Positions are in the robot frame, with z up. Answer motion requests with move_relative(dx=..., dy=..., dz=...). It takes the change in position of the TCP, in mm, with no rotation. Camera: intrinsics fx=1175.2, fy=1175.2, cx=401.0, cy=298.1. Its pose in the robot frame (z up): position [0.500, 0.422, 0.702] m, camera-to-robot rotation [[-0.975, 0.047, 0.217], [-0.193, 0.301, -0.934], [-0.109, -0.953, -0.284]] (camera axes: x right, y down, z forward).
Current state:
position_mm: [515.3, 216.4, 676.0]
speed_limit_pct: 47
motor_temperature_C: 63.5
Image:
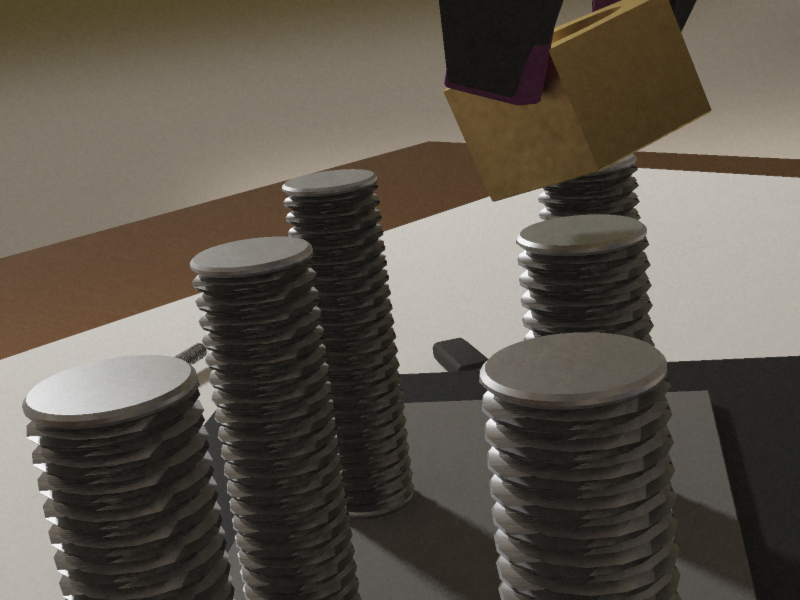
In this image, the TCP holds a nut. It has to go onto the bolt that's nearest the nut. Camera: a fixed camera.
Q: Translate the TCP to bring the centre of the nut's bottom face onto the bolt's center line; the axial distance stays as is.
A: move_relative(dx=4.2, dy=-0.4, dz=0.0)
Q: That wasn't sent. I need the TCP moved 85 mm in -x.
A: move_relative(dx=-85.0, dy=0.0, dz=0.0)
